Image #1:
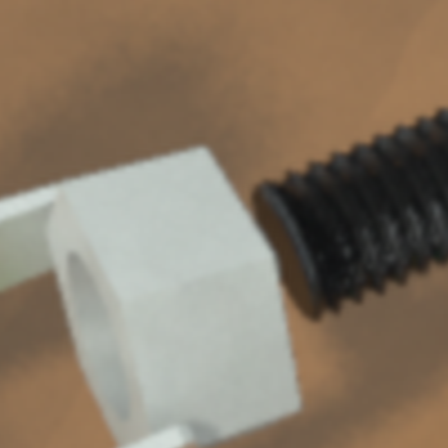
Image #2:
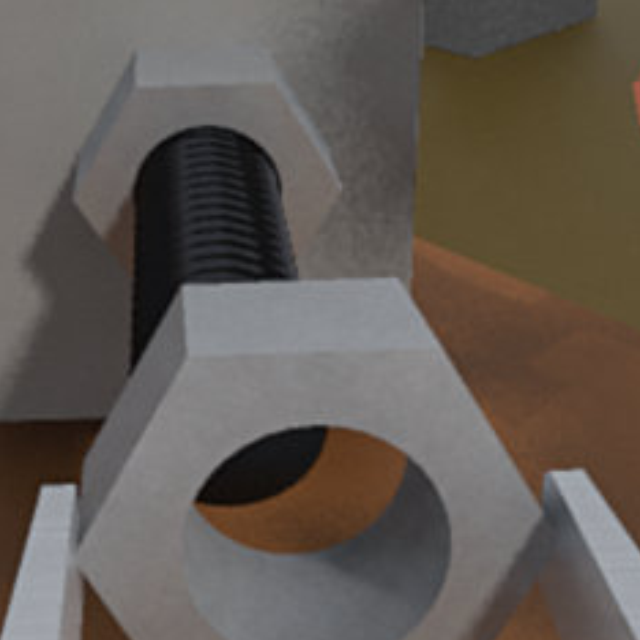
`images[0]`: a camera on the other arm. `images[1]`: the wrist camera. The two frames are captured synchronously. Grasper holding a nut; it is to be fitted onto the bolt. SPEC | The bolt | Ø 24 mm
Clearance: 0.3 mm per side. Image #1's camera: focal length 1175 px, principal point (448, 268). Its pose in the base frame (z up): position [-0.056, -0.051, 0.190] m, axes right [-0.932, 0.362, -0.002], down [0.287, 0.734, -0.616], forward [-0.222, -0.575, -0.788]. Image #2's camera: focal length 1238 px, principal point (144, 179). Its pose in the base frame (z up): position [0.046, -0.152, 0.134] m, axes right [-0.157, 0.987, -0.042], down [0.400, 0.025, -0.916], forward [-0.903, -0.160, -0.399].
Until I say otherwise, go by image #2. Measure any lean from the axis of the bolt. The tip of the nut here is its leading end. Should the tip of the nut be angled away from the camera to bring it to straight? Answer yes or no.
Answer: no

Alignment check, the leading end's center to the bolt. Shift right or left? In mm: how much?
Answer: 6.5 mm left

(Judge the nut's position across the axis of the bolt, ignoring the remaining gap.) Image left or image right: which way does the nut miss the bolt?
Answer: Image right

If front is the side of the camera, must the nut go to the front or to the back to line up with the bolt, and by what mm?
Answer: To the back, 3.2 mm.

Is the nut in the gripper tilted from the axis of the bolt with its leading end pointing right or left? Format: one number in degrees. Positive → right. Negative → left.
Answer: -1
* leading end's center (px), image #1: (236, 294)
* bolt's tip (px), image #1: (281, 255)
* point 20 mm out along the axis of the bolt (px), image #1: (158, 308)
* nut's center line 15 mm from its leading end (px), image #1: (136, 325)
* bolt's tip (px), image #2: (229, 430)
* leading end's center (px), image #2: (291, 451)
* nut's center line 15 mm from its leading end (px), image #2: (309, 520)
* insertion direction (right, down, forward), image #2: [0.01, -0.40, 0.92]
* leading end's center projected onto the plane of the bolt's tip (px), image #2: (283, 400)
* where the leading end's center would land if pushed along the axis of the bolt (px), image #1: (296, 267)

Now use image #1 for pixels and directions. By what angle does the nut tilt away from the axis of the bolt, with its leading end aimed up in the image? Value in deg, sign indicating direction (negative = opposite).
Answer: -6

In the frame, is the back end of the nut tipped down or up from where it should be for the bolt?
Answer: up
